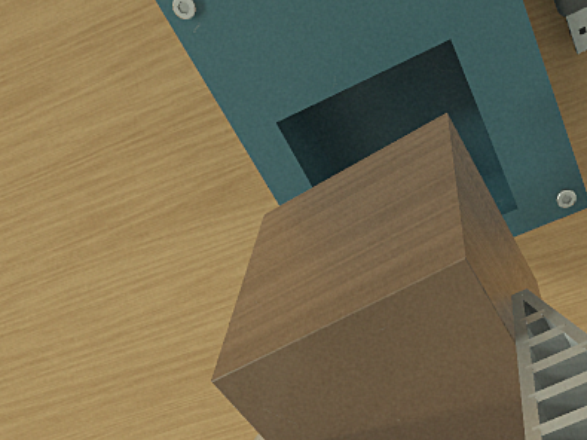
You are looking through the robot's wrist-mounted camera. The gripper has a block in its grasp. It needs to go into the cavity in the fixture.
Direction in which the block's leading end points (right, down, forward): [0.00, -0.62, 0.79]
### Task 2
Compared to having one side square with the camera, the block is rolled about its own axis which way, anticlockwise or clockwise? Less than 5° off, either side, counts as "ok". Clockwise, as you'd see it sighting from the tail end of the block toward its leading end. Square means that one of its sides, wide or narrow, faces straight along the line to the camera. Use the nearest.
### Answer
Anticlockwise
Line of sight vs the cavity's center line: 22.6°
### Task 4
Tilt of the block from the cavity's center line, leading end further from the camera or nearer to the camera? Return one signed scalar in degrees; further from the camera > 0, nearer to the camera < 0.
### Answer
0.0
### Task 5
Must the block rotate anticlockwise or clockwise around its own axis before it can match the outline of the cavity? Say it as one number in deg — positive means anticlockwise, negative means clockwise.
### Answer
-4.9
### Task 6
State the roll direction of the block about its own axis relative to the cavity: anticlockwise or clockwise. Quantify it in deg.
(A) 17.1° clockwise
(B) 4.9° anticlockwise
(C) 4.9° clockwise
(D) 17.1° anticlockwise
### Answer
B
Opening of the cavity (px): [401, 167]
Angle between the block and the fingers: 0.0°
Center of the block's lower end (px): [404, 248]
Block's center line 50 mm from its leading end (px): [404, 382]
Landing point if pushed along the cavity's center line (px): [404, 189]
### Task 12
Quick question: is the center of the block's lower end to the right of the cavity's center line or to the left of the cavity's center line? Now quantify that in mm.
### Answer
Right, 0.9 mm
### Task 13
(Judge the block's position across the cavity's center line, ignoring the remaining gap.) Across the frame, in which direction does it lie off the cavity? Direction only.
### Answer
right
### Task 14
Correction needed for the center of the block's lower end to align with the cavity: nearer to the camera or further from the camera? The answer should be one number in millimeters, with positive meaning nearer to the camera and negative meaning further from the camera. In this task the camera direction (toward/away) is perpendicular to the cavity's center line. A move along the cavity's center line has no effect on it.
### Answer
6.3
